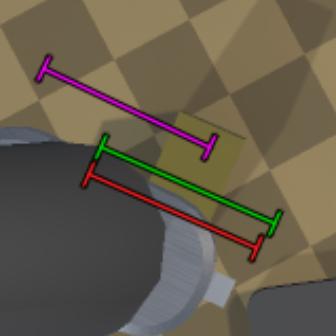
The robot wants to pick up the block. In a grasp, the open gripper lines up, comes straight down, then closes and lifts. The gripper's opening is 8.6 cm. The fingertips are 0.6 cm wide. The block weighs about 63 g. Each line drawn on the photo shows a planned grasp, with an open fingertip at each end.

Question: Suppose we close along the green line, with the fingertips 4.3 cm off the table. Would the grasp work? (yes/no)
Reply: no
